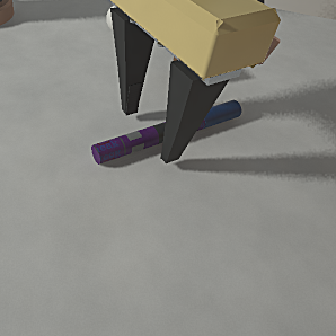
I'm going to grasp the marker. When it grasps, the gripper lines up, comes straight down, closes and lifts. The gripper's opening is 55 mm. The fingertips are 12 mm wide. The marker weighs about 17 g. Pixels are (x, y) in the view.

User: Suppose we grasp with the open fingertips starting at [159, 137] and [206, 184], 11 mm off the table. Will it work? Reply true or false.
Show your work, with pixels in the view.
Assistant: Way in: a finger hits the marker at [161, 126].
Answer: false
